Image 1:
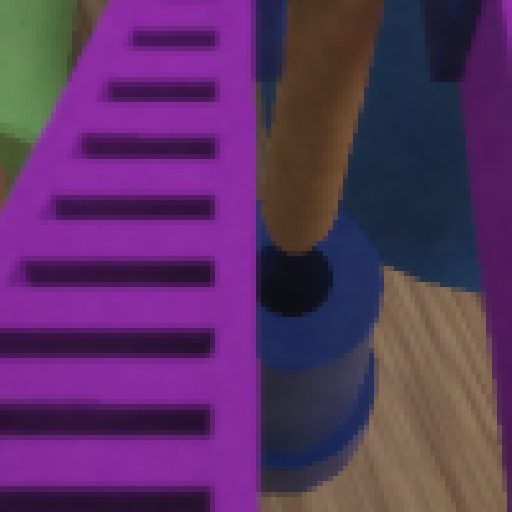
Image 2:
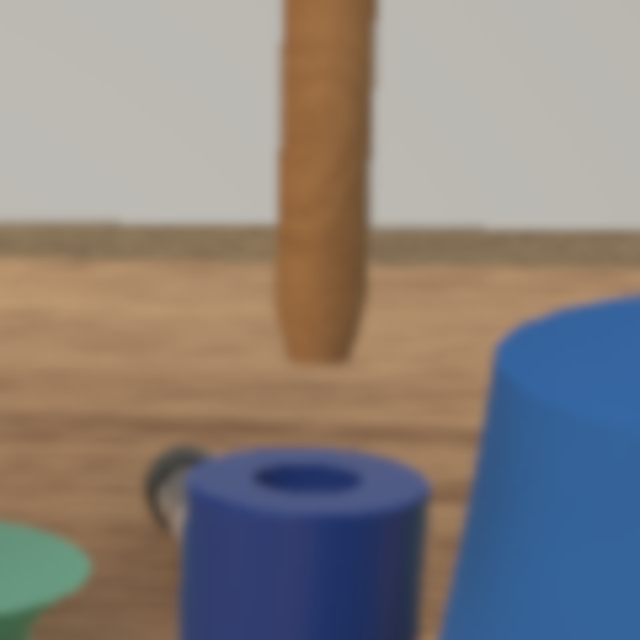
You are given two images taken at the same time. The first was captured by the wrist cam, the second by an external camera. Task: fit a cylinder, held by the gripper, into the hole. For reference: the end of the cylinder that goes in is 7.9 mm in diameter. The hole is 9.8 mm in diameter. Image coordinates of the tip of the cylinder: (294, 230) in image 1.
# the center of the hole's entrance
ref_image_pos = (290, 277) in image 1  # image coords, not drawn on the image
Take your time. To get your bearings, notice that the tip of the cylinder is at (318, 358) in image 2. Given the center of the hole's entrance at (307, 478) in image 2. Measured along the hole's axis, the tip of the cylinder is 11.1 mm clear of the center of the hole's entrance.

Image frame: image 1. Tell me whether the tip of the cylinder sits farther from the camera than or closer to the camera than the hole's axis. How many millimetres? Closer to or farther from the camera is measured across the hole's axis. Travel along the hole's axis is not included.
0.4 mm farther
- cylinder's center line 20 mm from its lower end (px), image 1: (311, 140)
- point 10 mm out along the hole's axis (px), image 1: (294, 238)
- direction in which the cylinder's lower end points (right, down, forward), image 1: [-0.05, 0.63, 0.78]
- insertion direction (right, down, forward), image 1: [-0.01, 0.64, 0.77]
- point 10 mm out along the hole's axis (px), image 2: (313, 370)
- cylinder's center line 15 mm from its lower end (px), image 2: (324, 189)
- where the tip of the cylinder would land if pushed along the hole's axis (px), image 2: (311, 479)
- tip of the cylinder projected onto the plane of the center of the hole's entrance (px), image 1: (290, 274)

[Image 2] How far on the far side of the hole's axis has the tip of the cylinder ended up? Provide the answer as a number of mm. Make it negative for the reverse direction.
-0.1
